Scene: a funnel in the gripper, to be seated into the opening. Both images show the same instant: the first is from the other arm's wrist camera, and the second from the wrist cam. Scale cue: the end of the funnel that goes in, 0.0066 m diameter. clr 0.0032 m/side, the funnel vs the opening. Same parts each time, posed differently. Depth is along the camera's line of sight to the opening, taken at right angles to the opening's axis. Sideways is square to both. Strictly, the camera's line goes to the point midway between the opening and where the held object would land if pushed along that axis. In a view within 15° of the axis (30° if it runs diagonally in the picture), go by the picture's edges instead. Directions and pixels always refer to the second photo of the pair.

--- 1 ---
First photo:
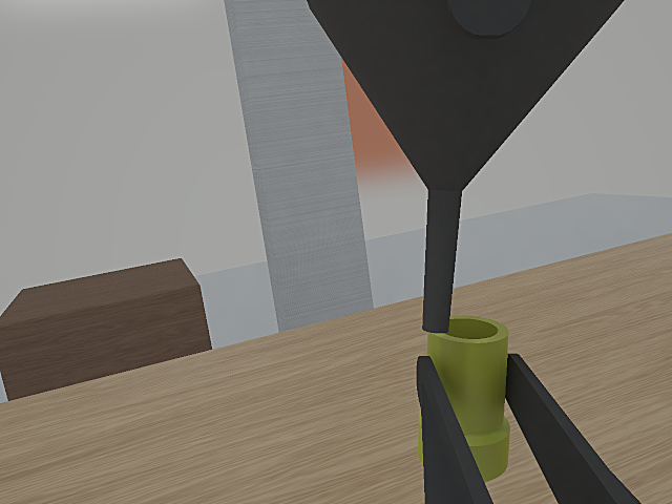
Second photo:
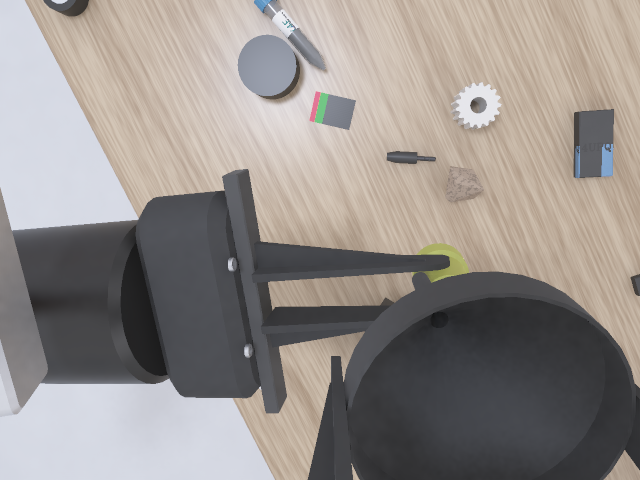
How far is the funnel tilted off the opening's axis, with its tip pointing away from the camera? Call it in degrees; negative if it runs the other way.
-5

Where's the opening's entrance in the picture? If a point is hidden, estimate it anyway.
(450, 299)

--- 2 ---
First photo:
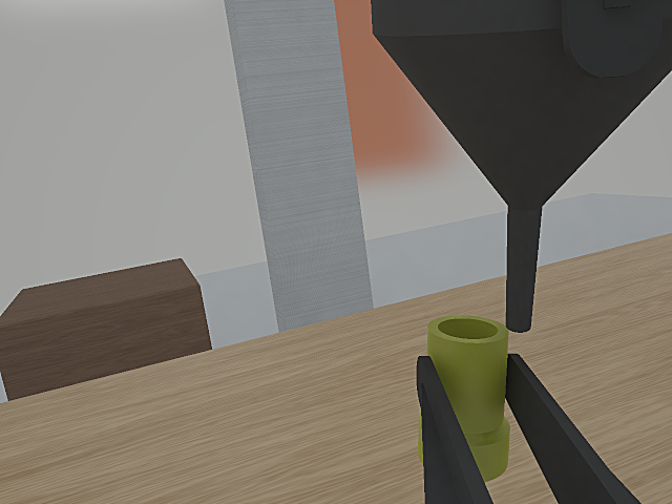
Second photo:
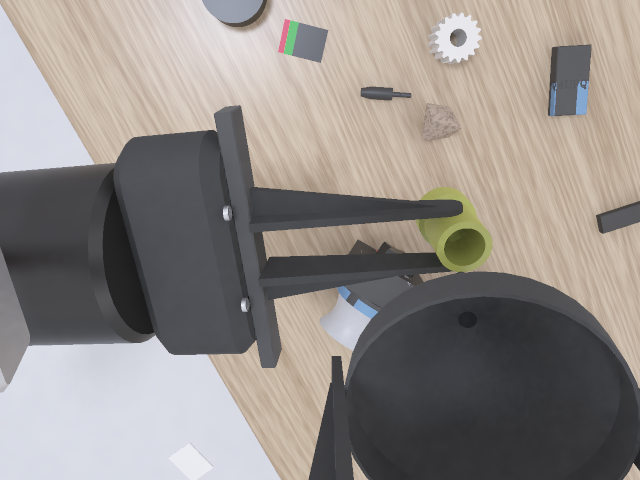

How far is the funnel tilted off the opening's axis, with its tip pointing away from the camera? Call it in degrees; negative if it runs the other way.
9

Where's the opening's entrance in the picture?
(464, 247)
